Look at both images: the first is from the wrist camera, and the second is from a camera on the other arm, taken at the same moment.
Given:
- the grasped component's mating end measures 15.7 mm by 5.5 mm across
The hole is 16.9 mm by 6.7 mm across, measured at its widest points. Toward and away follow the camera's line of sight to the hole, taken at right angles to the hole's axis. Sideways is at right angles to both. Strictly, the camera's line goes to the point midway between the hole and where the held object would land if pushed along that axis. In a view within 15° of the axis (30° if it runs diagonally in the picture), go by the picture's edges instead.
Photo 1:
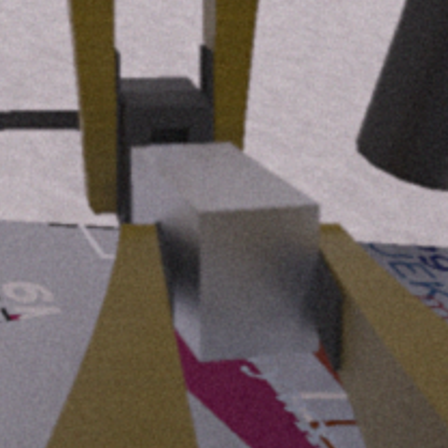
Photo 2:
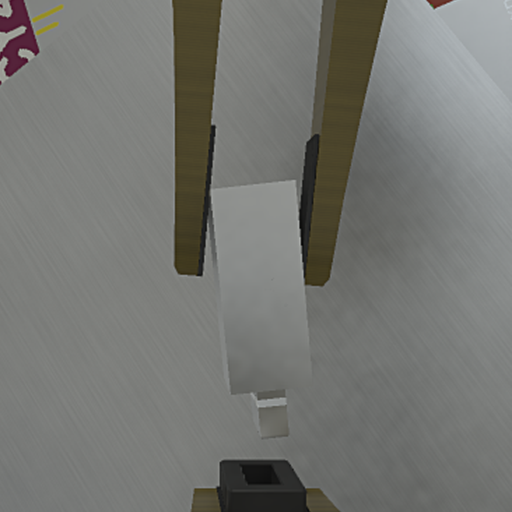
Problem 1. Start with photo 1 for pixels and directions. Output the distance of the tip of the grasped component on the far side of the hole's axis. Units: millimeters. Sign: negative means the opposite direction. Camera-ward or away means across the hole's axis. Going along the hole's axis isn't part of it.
-1
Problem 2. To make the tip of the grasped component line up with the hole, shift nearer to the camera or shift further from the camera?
Further
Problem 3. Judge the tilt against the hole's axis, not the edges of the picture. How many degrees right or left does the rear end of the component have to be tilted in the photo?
7° left.
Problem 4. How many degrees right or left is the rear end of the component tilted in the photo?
7° right.
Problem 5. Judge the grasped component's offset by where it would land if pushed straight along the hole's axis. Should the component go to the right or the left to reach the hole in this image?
The right
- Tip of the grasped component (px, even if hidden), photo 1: [165, 190]
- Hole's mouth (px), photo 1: [169, 177]
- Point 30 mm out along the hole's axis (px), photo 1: [197, 233]
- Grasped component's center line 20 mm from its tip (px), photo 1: [198, 222]
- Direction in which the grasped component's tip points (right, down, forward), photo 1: [-0.20, -0.09, 0.98]
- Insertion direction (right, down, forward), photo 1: [-0.09, -0.14, 0.99]
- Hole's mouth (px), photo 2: [260, 473]
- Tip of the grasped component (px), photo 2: [270, 428]
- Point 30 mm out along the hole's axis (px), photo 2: [261, 328]
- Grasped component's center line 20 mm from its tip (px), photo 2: [261, 332]
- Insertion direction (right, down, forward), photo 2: [0.00, 0.99, 0.10]
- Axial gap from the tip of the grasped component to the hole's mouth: 9 mm
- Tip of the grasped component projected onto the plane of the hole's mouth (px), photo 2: [269, 474]
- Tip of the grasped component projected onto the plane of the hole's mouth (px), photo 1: [158, 174]
